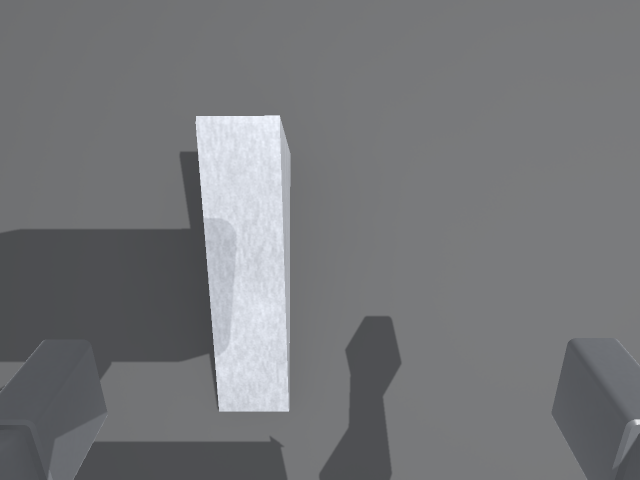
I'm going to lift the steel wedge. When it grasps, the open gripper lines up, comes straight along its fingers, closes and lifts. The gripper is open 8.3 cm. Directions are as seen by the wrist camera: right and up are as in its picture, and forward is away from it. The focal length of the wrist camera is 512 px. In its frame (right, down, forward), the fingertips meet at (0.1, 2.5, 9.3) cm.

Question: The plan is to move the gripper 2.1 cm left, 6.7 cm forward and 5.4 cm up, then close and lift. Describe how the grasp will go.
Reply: It's held firmly, and lifts cleanly.

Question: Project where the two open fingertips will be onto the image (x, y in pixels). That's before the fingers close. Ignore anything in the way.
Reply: (127, 147) and (391, 145)

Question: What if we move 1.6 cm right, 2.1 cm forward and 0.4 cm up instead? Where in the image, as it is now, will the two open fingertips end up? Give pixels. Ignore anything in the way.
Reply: (213, 334) and (588, 333)

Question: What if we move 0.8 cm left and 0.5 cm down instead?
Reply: (59, 403) and (515, 403)

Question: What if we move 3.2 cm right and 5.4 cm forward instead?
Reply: (292, 327) and (581, 326)

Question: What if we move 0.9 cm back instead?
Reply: (76, 394) and (586, 393)

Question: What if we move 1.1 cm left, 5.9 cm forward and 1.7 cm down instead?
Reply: (147, 381) and (427, 380)

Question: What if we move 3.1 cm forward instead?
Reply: (155, 344) and (498, 343)
